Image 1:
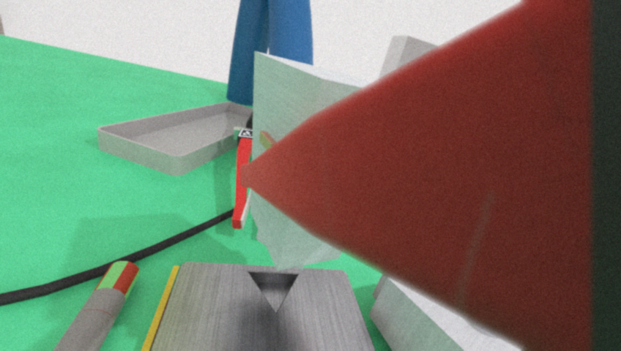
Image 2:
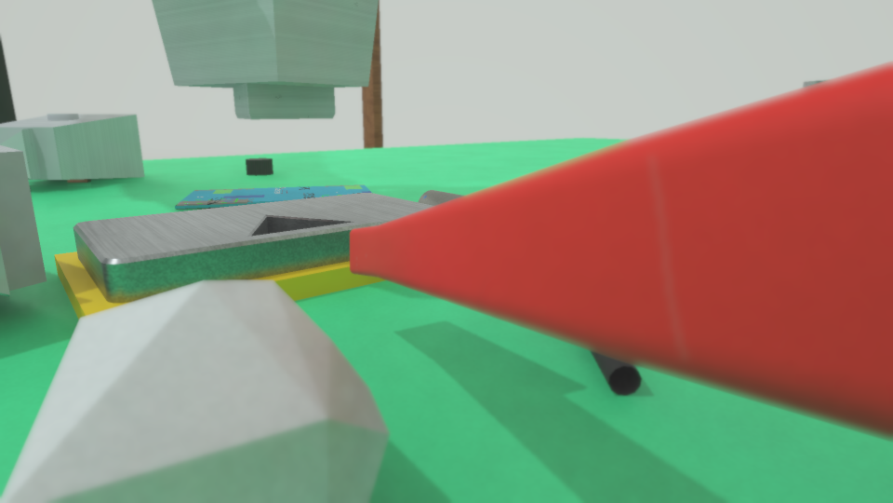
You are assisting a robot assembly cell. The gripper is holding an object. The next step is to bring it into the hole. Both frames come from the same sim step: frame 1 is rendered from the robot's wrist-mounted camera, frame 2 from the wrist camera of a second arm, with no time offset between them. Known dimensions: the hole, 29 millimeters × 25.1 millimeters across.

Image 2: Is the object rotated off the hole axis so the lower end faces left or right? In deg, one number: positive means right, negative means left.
0
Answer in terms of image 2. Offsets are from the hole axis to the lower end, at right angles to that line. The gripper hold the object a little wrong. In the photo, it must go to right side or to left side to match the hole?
Right side
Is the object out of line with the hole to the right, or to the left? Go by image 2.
left
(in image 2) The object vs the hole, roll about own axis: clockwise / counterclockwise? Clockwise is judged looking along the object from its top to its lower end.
counterclockwise
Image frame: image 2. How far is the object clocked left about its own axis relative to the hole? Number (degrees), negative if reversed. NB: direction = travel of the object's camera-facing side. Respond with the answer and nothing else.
-17
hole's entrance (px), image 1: [274, 284]
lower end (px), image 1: [288, 247]
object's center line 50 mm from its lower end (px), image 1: [312, 156]
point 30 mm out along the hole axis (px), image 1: [285, 242]
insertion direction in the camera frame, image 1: [-0.24, 0.88, 0.41]
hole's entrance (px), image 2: [290, 223]
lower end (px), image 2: [274, 118]
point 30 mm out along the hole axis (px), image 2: [282, 111]
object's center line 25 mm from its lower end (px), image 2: [267, 17]
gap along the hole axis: 28.2 mm
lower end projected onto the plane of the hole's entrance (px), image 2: [282, 223]
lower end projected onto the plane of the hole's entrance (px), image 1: [277, 287]
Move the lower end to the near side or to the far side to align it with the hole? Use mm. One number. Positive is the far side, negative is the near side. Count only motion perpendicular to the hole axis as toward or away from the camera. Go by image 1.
+1.2
